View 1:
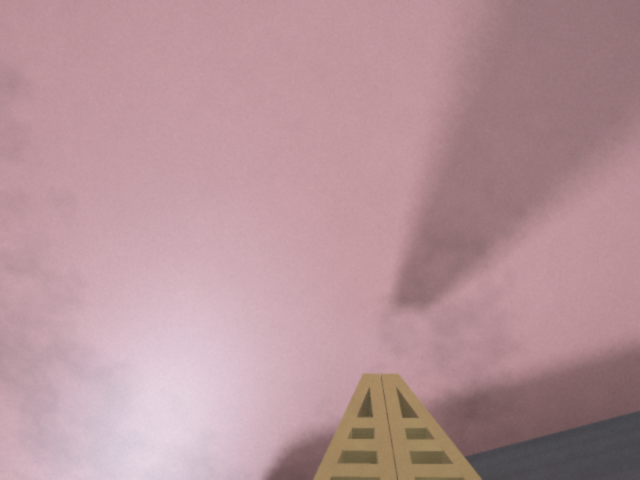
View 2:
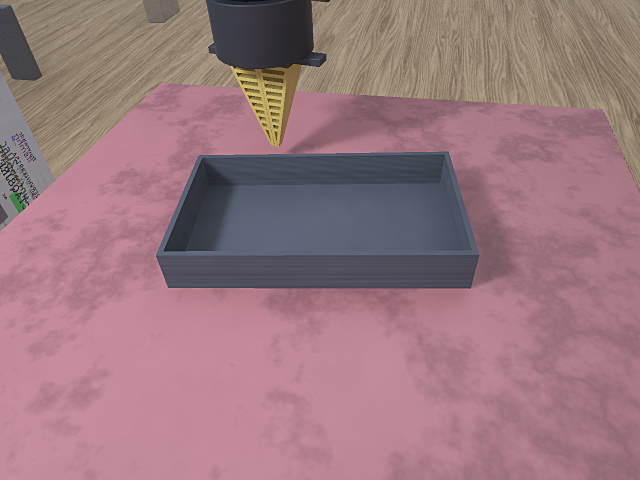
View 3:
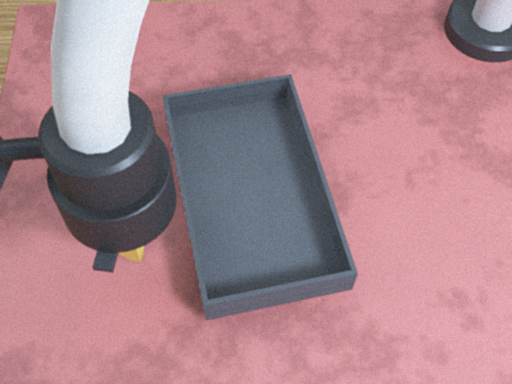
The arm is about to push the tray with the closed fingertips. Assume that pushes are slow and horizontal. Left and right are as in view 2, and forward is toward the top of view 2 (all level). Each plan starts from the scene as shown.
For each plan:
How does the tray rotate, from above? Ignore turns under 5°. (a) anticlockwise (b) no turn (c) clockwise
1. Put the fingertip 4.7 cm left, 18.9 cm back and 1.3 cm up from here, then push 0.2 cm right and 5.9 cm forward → c
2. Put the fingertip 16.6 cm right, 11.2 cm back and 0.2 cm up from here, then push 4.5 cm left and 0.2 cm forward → b
